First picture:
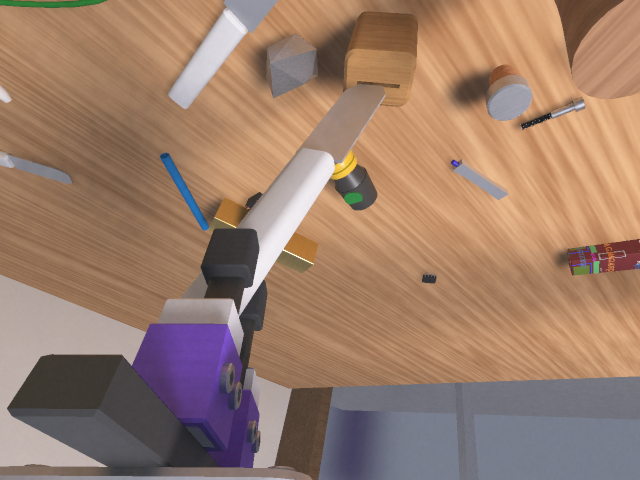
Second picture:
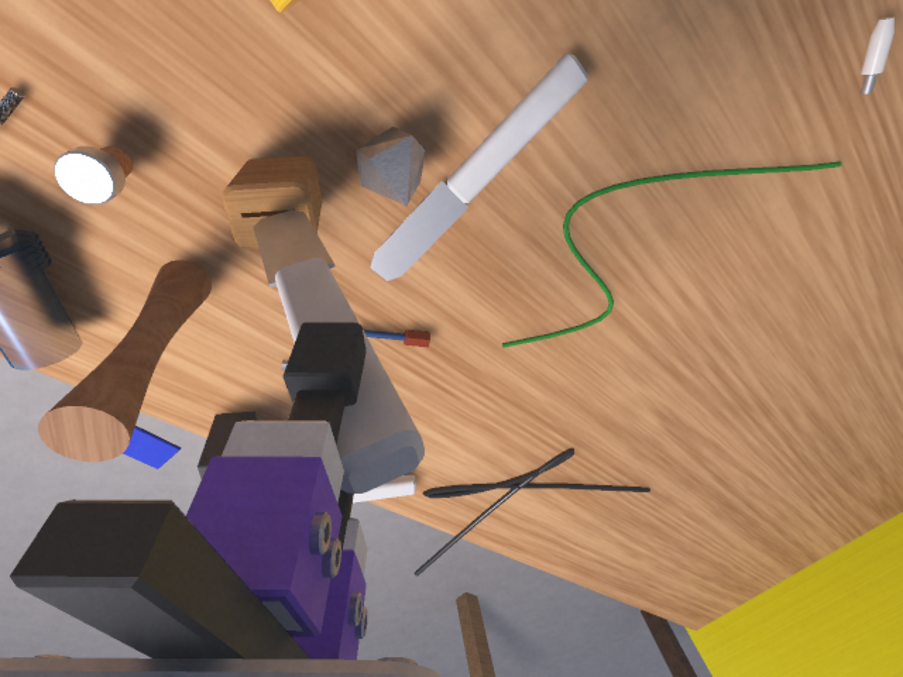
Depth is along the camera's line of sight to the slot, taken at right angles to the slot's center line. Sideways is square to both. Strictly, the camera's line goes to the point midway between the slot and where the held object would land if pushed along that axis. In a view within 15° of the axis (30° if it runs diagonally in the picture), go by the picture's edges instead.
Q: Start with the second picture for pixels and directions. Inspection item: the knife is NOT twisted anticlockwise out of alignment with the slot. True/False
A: False
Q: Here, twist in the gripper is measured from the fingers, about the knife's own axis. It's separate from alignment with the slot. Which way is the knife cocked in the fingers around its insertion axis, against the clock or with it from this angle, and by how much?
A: Against the clock, 4°
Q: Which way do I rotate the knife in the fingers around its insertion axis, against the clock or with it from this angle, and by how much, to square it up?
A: With the clock, 4°
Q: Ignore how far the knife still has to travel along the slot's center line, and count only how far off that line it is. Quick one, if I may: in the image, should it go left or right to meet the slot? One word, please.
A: left
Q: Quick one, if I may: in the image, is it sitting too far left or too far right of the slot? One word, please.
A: right
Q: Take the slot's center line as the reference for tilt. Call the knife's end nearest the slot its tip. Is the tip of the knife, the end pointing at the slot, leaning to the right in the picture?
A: No
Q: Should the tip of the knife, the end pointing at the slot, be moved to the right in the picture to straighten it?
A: Yes
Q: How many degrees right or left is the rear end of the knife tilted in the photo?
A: 12° right.
